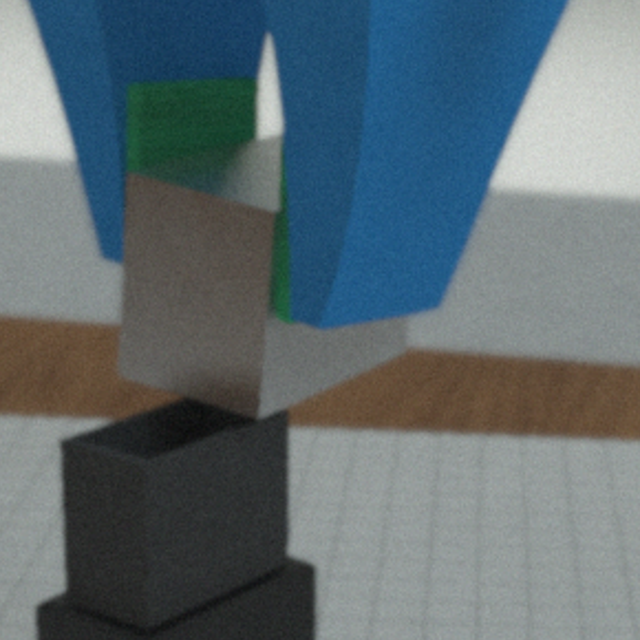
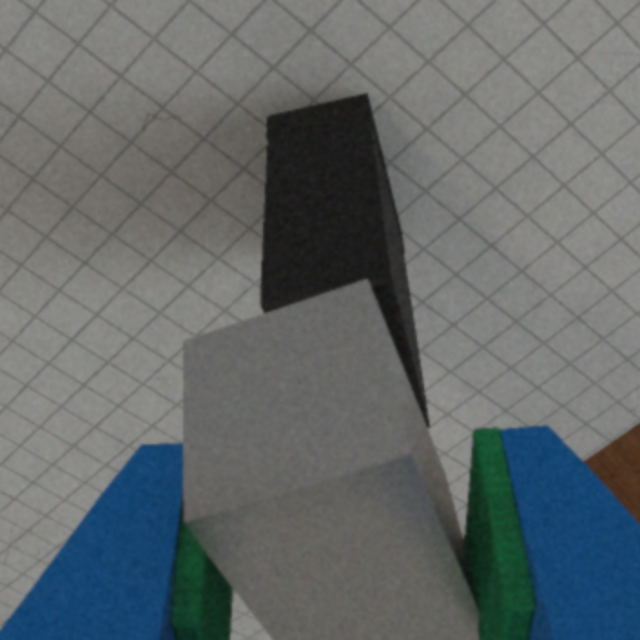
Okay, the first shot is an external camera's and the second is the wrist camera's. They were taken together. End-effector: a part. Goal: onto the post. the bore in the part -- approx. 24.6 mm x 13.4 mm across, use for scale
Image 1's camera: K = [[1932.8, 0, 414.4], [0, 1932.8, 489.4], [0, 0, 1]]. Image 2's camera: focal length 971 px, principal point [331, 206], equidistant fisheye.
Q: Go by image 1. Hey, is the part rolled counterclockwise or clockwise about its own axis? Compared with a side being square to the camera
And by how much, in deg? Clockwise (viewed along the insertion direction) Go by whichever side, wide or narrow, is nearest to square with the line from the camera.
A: 33° clockwise
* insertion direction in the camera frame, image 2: [-0.03, -0.56, 0.83]
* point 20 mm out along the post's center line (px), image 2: [367, 626]

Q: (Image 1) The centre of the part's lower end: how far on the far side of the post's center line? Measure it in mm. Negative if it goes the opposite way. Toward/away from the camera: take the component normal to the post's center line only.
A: 11.6

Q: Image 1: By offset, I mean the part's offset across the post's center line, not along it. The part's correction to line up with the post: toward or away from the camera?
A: Toward

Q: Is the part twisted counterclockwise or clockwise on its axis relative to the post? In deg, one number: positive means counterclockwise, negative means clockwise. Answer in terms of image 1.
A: 5

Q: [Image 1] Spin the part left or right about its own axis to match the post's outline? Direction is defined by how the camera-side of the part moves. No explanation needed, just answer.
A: left
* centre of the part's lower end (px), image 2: [324, 411]

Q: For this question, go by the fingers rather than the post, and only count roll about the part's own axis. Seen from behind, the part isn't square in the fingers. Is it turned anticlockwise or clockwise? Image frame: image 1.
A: anticlockwise

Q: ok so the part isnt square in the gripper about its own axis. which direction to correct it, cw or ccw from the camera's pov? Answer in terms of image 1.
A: cw
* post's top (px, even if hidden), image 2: [357, 479]
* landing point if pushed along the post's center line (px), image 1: [266, 391]

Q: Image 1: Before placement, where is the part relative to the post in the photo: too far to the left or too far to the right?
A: It's too far to the right.

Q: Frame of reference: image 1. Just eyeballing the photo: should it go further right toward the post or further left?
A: It should go further left.
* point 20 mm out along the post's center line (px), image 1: [175, 238]

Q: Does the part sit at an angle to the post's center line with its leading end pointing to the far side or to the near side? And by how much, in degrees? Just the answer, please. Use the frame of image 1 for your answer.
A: 3° to the far side

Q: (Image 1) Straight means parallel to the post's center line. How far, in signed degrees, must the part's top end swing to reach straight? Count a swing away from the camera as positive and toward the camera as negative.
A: +3°
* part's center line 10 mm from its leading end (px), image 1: [273, 278]
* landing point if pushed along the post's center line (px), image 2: [323, 390]
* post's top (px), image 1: [177, 424]
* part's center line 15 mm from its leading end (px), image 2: [343, 525]

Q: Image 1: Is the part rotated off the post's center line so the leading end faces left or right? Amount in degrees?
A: 4° left

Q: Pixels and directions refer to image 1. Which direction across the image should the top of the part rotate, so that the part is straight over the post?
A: Left
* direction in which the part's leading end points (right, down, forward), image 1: [-0.10, 0.91, 0.40]
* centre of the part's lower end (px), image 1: [266, 364]
